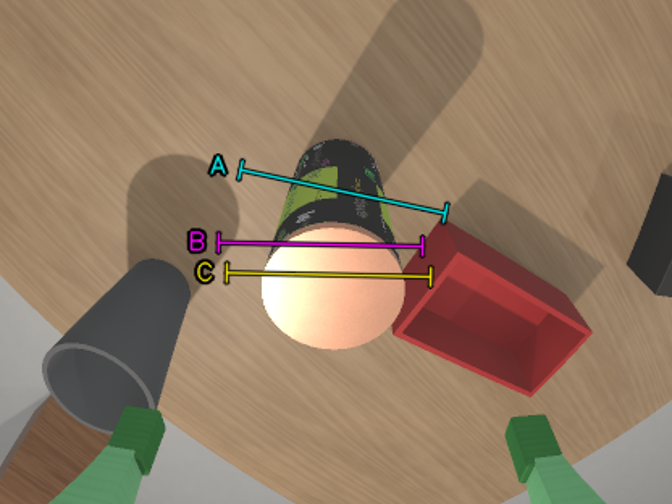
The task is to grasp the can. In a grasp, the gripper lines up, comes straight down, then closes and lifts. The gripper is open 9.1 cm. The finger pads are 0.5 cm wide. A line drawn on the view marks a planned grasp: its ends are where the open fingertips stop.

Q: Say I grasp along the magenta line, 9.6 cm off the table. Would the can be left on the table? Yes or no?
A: No
